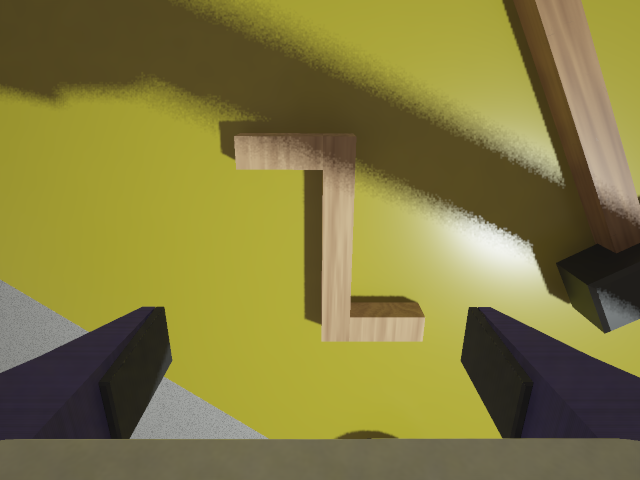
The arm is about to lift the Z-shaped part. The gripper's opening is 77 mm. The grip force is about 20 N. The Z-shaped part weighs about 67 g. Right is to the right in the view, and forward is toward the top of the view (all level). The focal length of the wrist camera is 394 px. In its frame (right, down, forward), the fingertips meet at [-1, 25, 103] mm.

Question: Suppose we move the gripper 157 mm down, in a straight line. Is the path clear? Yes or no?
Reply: Yes
